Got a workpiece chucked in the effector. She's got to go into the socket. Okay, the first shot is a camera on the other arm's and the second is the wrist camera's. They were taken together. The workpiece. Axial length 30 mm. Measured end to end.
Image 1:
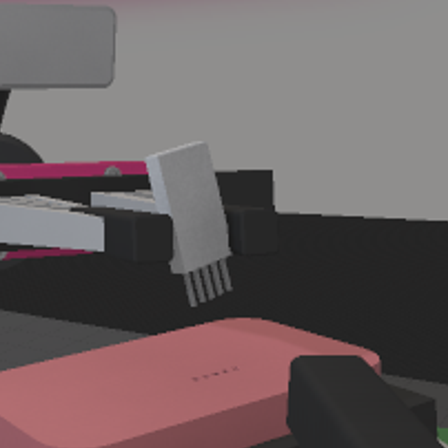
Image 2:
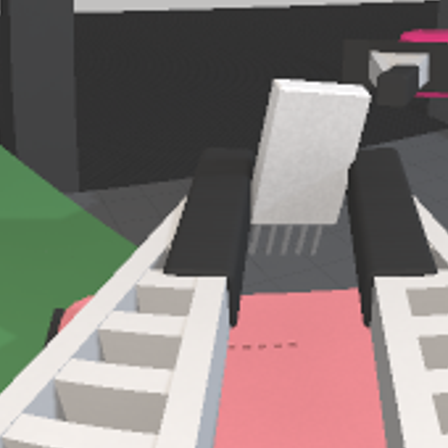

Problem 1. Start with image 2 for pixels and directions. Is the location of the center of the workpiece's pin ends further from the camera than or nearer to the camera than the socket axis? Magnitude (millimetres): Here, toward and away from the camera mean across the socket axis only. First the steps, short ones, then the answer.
Image 2: leading end at (282, 252), socket at (261, 345)
Image 1: leading end at (211, 298), socket at (216, 373)
Let g be the gap along the axis, d the offset away from image 2's camera, and s the offset to the right in image 2
s ≈ 2.6 mm
In image 2 it looks 15.3 mm out along the axis: 0.76 g + 0.65 d - 0.01 s = 15.3
In image 1 it looks 13.9 mm out along the axis: 0.95 g - 0.28 d - 0.17 s = 13.9
Solving: g = 16.4 mm, d = 4.4 mm
Final answer: 4.4 mm further
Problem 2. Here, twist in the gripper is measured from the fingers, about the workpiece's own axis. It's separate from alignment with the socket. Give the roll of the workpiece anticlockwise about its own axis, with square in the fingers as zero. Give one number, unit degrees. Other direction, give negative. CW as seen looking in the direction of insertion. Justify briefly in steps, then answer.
Across its leading end, its midline runs from (249, 252) to (314, 252)
Square in the fingers, that would run from (248, 246) to (316, 258)
So it's rolled about 17° anticlockwise
Final answer: 17
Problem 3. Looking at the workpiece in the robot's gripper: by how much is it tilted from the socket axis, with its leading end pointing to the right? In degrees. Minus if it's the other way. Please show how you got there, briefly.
Leading end at (282, 252)
20 mm back along its center line: (309, 145)
If it were straight, that would be at (289, 138)
The difference has a component of 20.0 px to the right
At about 6.81 px/mm, that's 20.0 / 6.81 = 2.9 mm
Its rear end leans asin(2.9 / 20) = 8° that way, so its leading end points to the left
Final answer: -8
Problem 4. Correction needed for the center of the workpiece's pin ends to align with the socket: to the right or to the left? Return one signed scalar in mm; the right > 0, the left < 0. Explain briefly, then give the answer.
Leading end at (282, 252), socket at (261, 345)
Gap along the axis ≈ 16.5 mm
Pushed straight in, it lands at (278, 330)
Its miss has a component of 15.5 px to the right
Scale that way ≈ 5.99 px/mm
Offset = 15.5 / 5.99 = 2.6 mm
Final answer: -2.6
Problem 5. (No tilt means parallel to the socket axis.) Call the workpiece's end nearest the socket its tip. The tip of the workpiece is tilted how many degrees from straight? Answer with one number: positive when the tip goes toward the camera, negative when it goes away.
-5°
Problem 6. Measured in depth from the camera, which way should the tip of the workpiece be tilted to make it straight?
Toward the camera
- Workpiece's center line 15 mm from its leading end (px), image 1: (193, 222)
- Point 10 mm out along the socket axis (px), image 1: (213, 323)
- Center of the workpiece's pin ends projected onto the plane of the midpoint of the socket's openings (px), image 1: (216, 382)
